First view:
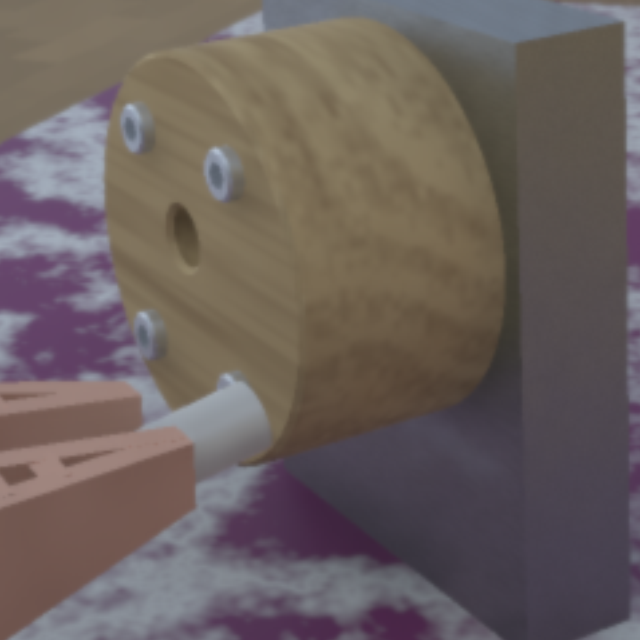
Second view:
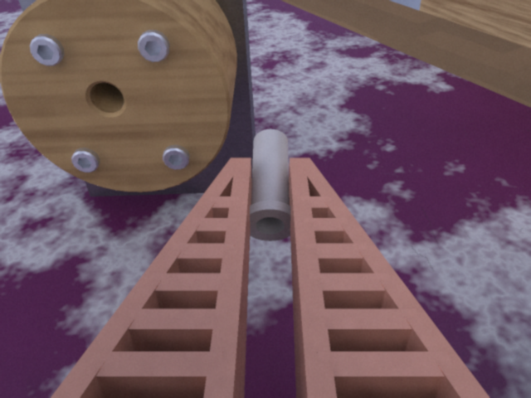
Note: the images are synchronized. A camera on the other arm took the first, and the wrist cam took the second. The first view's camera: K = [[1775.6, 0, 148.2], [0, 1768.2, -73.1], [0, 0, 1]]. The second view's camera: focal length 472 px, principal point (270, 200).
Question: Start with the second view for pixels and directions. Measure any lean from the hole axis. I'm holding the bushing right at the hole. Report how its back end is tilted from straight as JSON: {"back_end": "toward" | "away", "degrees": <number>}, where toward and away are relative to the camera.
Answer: {"back_end": "away", "degrees": 10.5}
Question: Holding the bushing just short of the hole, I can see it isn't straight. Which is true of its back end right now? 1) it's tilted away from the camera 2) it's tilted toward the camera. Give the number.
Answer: 1
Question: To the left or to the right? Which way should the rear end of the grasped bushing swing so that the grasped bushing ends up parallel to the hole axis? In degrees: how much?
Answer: 3.2° left
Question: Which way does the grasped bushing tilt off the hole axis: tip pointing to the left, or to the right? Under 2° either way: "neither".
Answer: Left
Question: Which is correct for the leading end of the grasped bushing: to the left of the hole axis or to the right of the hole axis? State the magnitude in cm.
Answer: 3.61 cm right
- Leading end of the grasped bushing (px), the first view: (252, 414)
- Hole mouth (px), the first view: (182, 238)
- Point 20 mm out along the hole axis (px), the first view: (32, 273)
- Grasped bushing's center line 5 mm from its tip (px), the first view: (211, 435)
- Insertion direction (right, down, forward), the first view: [0.89, -0.13, 0.43]
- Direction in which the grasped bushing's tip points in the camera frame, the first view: [0.87, -0.31, 0.38]
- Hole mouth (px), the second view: (106, 99)
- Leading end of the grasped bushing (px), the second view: (270, 141)
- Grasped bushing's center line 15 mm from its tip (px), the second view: (270, 196)
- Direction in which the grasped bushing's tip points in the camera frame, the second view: [0.01, -0.77, 0.63]
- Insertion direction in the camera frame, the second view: [0.00, -0.64, 0.77]
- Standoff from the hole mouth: 1.16 cm
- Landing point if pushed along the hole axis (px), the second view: (270, 114)
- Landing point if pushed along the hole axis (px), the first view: (348, 386)
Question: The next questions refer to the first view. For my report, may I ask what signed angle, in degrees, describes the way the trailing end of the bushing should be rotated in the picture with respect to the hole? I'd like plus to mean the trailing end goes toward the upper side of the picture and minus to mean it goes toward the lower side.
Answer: +9.5°
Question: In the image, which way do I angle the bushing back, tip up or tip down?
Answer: Tip down
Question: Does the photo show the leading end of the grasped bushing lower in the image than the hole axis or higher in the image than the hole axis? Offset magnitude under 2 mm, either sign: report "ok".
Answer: Lower
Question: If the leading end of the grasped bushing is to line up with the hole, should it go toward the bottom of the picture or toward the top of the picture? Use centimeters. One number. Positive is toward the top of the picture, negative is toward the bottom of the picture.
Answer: 2.06
